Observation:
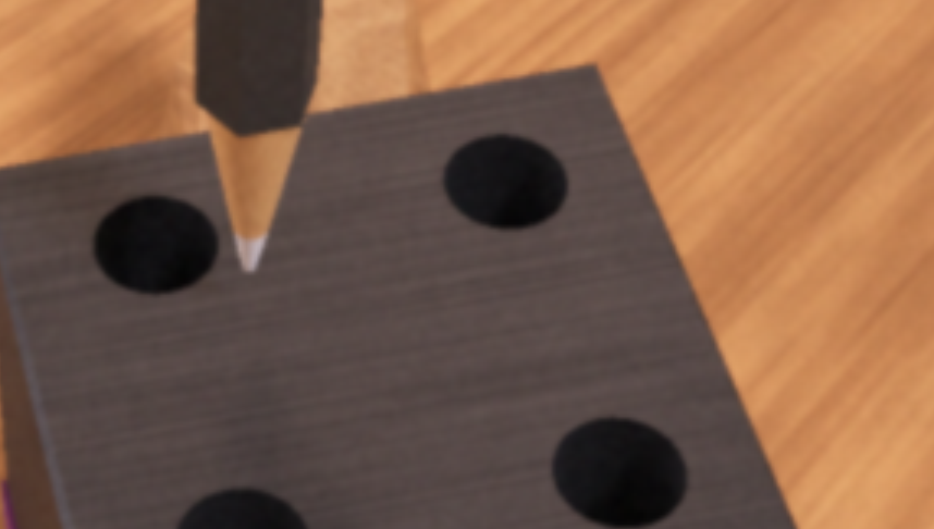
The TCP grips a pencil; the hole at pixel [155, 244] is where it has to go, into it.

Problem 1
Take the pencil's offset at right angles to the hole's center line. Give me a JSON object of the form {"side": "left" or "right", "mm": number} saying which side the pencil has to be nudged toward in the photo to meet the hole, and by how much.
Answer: {"side": "left", "mm": 8}

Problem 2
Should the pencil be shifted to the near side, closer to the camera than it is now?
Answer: No

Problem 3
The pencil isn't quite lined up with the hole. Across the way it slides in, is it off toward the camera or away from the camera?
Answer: toward

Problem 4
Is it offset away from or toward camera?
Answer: Toward
